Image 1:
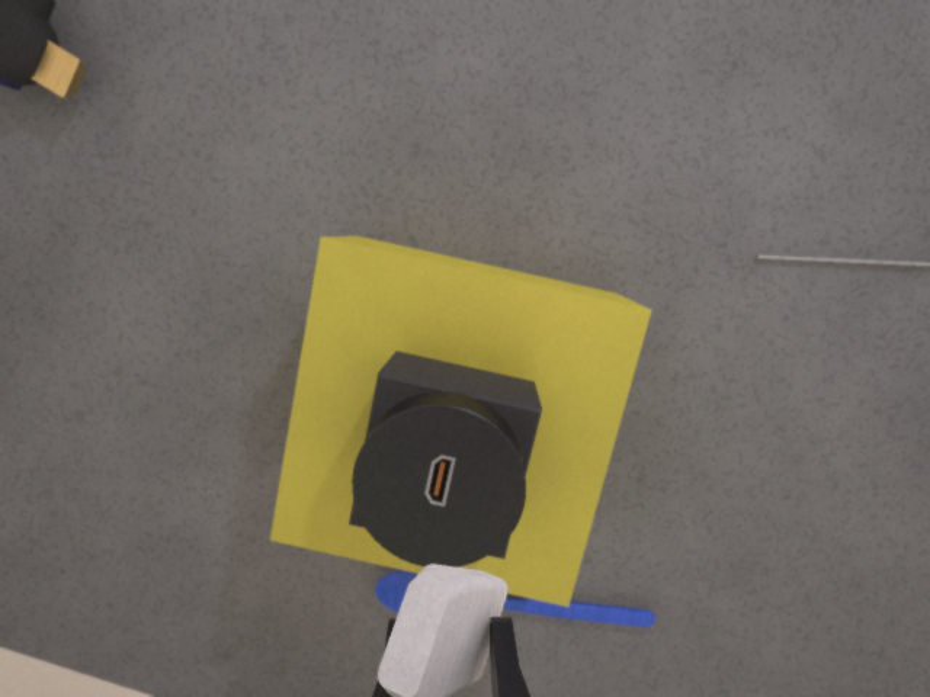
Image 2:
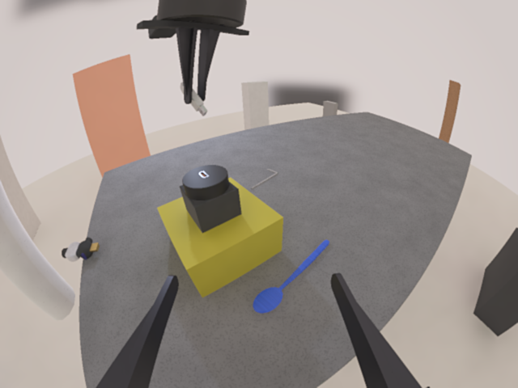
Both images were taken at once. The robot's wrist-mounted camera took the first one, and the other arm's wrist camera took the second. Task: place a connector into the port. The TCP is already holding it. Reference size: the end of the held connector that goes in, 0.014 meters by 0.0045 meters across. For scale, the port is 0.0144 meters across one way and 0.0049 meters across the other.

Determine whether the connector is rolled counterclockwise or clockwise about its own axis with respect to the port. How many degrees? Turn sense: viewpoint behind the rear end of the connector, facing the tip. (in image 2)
Clockwise, 3°

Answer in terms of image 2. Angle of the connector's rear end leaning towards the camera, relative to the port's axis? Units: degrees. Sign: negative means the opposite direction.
-22

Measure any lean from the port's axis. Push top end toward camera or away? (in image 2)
toward

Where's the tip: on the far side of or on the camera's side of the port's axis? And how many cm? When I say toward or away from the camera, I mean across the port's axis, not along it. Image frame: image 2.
Far side, 0.77 cm

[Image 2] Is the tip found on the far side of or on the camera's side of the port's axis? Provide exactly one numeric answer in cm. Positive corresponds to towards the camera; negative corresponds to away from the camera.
-0.77

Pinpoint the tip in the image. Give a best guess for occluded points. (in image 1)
(487, 622)

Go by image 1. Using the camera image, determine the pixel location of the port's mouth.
(439, 480)

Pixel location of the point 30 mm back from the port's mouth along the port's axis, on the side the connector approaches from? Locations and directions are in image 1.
(429, 526)

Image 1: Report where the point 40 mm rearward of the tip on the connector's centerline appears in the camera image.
(422, 634)

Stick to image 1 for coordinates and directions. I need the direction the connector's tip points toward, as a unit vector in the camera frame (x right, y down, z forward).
[0.26, 0.36, 0.90]

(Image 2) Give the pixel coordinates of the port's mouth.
(203, 174)

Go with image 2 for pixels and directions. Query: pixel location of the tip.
(205, 114)

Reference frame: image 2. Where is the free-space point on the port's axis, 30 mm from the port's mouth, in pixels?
(198, 151)

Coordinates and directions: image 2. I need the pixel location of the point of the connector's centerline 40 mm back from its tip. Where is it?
(184, 86)

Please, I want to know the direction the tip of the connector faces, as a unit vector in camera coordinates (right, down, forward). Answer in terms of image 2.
[0.58, 0.76, 0.31]

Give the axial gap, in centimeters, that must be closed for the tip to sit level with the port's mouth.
6.83 cm

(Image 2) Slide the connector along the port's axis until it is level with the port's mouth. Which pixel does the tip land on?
(213, 169)

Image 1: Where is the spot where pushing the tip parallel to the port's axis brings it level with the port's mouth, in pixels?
(489, 482)
